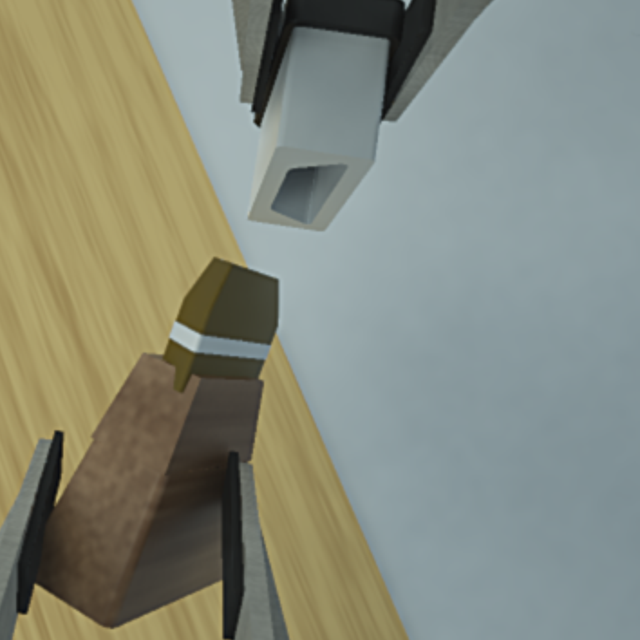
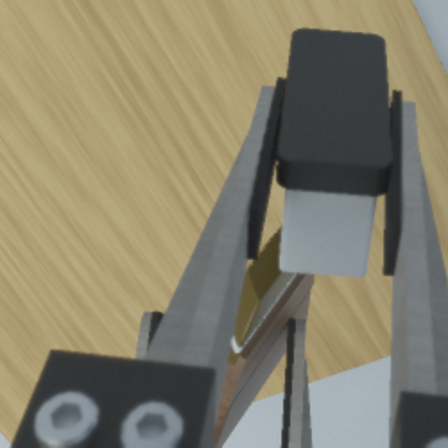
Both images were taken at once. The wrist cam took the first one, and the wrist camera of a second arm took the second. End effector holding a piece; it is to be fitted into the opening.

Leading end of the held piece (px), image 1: [244, 266]
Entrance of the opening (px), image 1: [303, 194]
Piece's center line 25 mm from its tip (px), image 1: [190, 413]
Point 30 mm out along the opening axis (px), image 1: [277, 378]
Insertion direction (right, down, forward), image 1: [0.16, -0.98, 0.13]
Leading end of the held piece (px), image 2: [278, 252]
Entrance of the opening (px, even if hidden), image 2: [325, 200]
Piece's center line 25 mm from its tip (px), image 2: [253, 309]
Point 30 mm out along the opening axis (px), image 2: [313, 316]
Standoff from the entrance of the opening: 1.3 cm
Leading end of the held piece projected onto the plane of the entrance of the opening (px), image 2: [282, 197]
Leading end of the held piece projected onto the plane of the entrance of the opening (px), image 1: [256, 186]
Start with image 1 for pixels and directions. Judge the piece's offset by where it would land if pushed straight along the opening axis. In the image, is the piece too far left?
Yes
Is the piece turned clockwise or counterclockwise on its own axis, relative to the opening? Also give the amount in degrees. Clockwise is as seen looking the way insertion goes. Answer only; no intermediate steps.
27° counterclockwise
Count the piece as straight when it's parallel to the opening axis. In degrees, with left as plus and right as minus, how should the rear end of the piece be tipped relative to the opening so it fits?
-12°
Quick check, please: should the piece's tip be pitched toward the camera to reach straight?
No
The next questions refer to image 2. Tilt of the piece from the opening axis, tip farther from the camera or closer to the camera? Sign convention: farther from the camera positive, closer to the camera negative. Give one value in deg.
-16
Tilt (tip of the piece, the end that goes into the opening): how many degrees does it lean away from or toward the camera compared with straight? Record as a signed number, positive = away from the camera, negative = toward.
-16°
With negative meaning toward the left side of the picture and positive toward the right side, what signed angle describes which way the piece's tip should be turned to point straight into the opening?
-11°
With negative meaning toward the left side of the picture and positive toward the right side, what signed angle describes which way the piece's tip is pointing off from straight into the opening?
+11°
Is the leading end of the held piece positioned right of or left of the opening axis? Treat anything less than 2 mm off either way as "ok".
Left
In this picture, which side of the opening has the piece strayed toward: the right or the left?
It has strayed toward the left.
